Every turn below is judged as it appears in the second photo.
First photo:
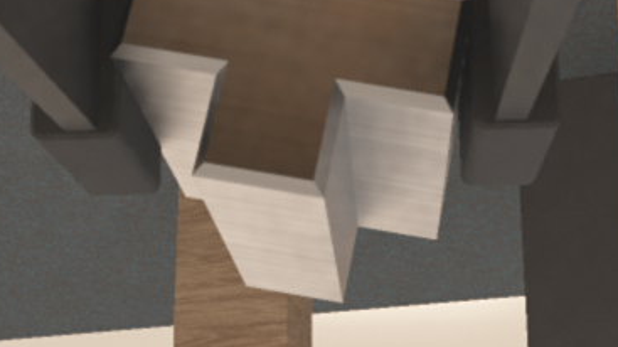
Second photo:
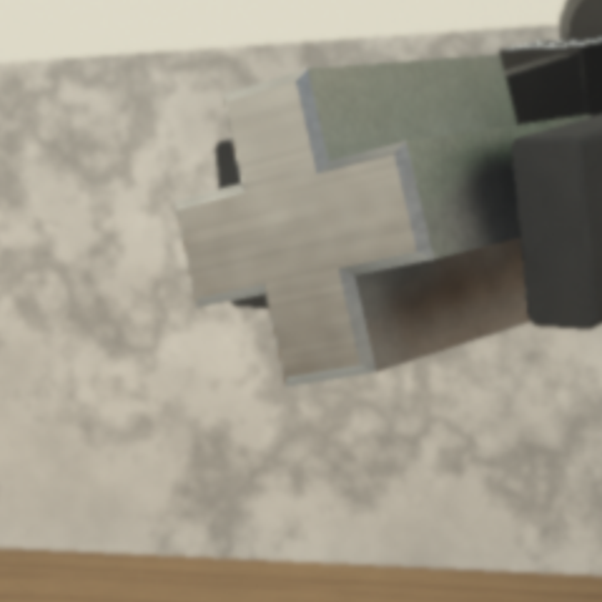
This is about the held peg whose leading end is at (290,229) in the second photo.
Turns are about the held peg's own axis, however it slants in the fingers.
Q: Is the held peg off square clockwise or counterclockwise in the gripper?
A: counterclockwise
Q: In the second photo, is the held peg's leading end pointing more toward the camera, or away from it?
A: toward
